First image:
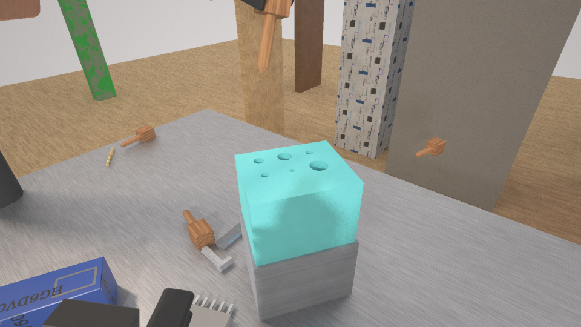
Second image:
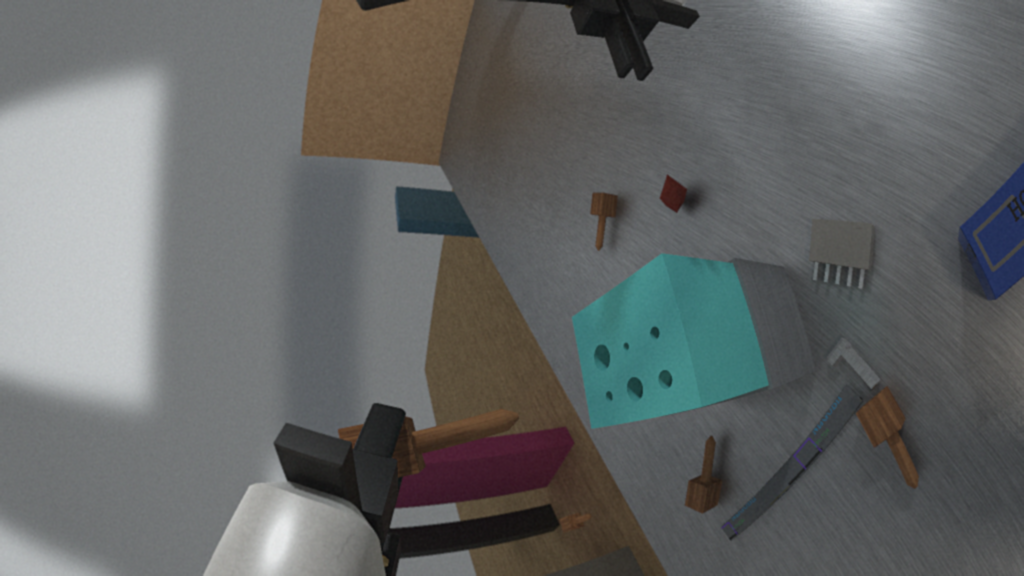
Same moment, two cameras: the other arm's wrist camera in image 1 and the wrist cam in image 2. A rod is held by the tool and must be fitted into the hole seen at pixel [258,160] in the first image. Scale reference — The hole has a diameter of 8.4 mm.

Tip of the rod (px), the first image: (262, 73)
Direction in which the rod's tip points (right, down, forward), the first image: [-0.18, 0.93, 0.31]
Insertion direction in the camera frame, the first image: [0.01, 0.85, 0.53]
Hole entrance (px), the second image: (665, 379)
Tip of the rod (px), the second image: (518, 415)
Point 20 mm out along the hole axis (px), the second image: (630, 385)
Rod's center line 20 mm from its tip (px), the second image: (463, 431)
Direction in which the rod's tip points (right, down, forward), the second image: [0.95, -0.22, 0.22]
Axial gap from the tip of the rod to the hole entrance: 66.0 mm
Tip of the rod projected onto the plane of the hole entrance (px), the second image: (655, 394)
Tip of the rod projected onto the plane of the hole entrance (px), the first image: (267, 156)
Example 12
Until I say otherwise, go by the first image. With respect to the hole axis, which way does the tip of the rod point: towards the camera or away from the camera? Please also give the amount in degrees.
12° towards
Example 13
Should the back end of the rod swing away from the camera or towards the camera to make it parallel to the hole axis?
Towards
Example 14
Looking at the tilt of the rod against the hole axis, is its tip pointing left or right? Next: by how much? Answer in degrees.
13° left
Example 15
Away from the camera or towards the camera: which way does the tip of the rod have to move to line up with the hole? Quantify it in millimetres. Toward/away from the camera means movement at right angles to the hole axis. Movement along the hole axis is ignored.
6.5 mm towards
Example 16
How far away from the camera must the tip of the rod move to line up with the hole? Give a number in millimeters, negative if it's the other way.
-6.5
